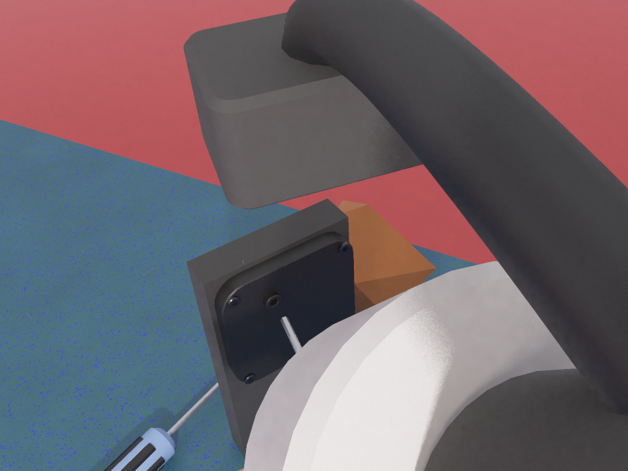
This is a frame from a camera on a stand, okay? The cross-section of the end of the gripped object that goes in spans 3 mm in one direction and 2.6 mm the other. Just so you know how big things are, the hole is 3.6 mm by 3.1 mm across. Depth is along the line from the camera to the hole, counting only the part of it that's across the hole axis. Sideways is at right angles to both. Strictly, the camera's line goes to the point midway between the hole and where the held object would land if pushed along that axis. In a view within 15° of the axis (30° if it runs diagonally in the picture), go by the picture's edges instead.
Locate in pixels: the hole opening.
[274, 302]
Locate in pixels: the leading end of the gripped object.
[283, 318]
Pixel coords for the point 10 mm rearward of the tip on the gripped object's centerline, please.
[292, 337]
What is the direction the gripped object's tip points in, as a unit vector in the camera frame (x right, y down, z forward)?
[-0.36, -0.60, 0.72]
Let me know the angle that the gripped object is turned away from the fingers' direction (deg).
52°
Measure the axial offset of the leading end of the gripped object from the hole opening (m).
0.0113 m
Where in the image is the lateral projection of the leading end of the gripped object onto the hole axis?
[288, 320]
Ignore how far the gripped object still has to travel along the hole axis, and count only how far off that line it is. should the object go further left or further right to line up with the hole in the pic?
further right
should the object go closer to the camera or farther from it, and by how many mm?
farther from the camera, 2.7 mm
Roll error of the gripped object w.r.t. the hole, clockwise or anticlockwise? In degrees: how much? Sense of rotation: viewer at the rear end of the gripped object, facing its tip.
Unclear from this view: probably between 39° clockwise and 10° anticlockwise. A closer look or another angle would help.
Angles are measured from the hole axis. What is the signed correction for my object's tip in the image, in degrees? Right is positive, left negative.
-11°
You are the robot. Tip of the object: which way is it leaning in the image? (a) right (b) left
a
